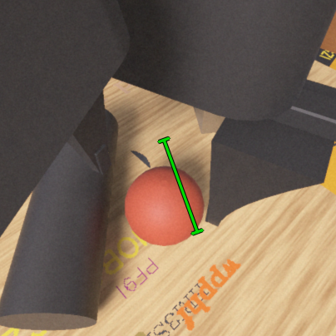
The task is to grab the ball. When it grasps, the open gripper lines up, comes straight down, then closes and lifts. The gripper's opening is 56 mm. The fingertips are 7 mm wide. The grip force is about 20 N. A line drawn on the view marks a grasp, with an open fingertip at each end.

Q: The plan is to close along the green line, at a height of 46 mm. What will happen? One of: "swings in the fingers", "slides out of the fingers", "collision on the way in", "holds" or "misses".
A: misses
